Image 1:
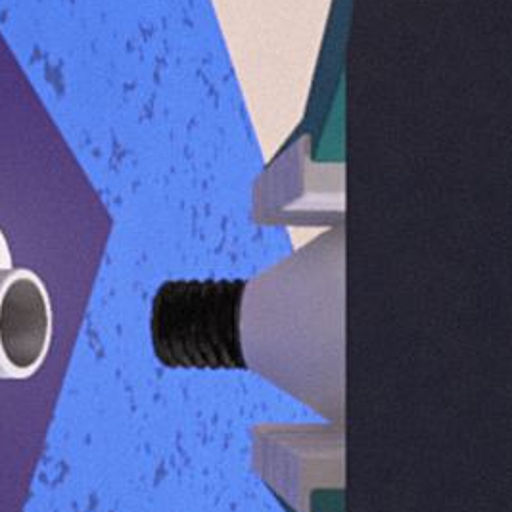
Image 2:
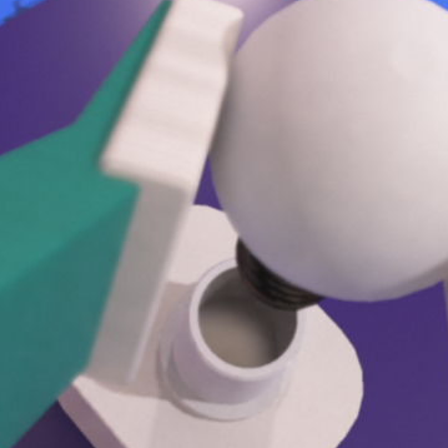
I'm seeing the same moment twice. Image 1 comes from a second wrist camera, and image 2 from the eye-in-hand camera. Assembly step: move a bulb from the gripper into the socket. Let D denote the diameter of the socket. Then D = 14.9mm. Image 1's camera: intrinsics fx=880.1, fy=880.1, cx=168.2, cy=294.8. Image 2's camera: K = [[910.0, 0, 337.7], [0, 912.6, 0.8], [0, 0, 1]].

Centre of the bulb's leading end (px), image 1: x=167, y=323
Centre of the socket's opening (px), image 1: x=24, y=322
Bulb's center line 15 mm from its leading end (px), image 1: x=261, y=324
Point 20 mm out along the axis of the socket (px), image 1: x=134, y=323
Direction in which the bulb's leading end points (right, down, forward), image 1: [-0.92, 0.01, 0.39]
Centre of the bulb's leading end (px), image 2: x=288, y=256
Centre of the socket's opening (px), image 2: x=248, y=315
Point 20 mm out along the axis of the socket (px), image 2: x=278, y=267
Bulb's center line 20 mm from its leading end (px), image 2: x=331, y=189
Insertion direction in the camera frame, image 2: [-0.27, 0.58, 0.77]
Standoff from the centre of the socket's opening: 25.9 mm
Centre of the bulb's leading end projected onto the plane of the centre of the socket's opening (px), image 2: x=247, y=320
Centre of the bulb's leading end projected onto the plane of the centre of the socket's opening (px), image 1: x=21, y=323
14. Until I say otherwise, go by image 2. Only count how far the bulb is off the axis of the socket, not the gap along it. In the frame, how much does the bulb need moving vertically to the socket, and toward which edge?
0.7 mm, toward the top edge
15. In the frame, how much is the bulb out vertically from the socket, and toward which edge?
0.7 mm, toward the bottom edge
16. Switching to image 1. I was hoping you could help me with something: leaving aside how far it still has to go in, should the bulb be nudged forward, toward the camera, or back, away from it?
back
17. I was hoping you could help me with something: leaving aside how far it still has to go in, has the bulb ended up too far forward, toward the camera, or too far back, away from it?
forward
